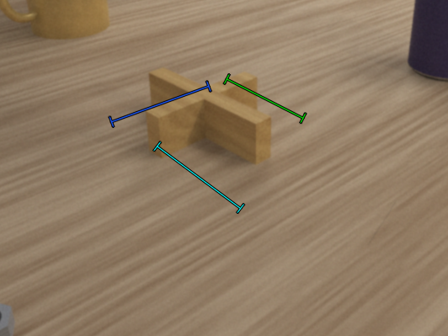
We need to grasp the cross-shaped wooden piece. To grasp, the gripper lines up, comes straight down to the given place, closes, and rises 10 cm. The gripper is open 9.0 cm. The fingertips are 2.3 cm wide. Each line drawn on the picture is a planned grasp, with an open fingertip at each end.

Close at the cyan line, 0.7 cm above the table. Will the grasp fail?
Yes.
